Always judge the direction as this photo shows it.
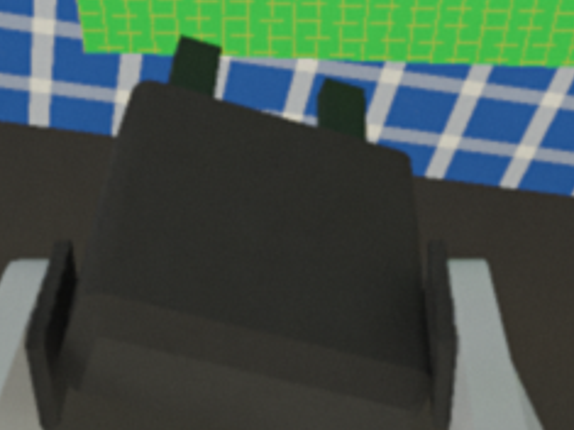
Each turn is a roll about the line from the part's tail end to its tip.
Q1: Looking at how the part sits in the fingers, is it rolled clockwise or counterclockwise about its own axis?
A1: clockwise

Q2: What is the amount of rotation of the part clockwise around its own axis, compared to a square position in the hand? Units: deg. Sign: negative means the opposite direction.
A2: 19
